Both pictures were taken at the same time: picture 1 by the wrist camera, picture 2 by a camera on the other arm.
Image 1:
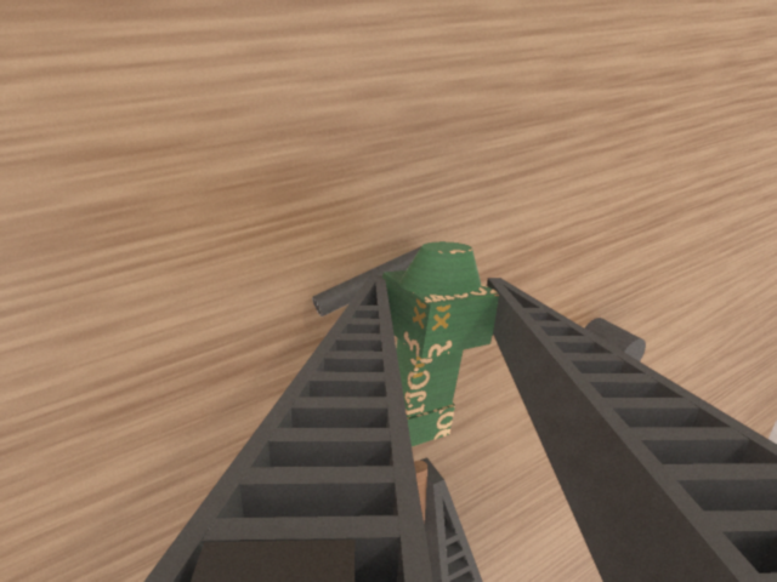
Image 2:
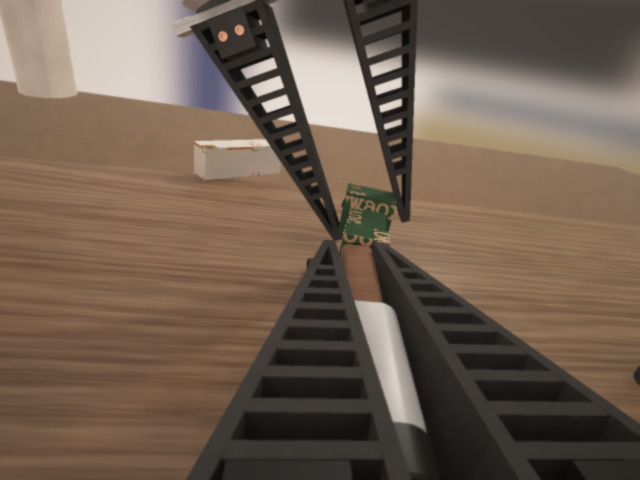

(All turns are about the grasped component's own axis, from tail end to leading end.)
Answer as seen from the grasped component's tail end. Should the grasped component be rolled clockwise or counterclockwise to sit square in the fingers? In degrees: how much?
28 degrees clockwise

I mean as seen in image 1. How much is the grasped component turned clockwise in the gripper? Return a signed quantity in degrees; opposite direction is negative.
-28

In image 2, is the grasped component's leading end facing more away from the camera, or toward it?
Toward

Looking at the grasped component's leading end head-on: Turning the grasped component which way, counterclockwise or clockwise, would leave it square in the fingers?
Counterclockwise
